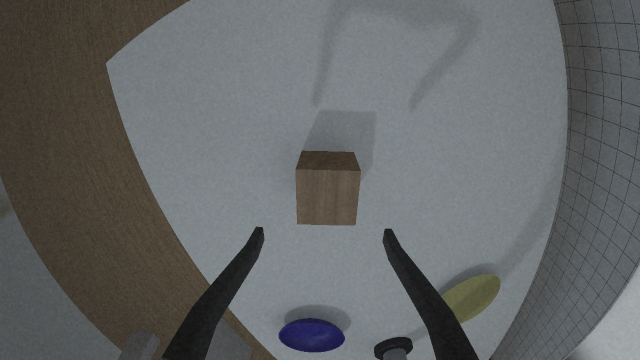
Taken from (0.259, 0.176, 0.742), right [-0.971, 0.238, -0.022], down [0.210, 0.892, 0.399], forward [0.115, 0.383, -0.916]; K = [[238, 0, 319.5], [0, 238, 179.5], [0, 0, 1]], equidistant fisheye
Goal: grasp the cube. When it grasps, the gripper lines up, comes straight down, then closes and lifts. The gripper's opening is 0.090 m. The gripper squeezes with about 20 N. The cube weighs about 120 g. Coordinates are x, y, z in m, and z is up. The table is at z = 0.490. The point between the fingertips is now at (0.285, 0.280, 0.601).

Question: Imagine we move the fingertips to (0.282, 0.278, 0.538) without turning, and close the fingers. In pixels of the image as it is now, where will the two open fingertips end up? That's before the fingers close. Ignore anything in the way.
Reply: (280, 193) and (372, 194)

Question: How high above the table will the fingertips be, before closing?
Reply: 0.048 m

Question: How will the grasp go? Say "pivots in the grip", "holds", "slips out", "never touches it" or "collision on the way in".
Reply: holds
